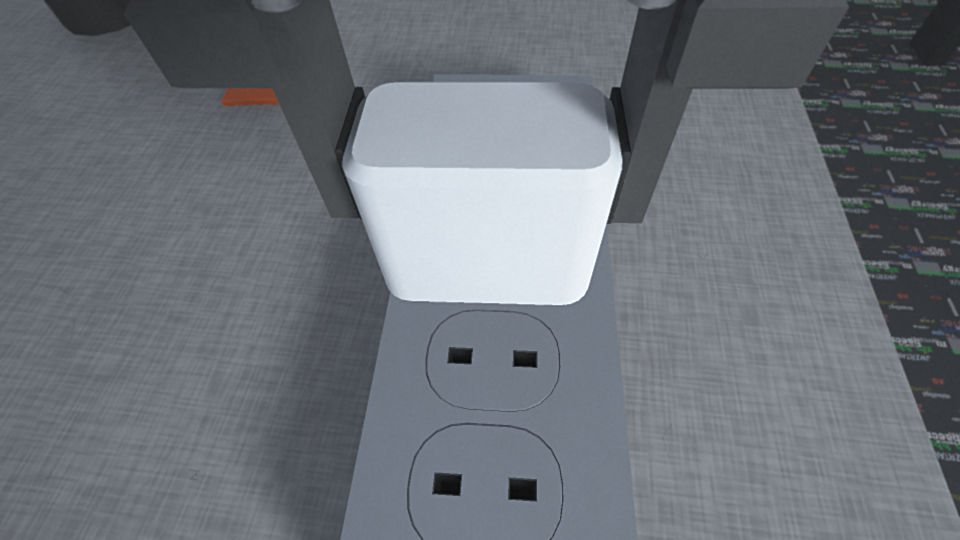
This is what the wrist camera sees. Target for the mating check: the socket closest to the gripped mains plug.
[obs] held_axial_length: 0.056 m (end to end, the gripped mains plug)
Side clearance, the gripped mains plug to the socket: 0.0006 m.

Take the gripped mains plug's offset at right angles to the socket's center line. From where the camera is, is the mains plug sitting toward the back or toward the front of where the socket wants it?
front
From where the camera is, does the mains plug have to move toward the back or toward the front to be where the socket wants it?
back
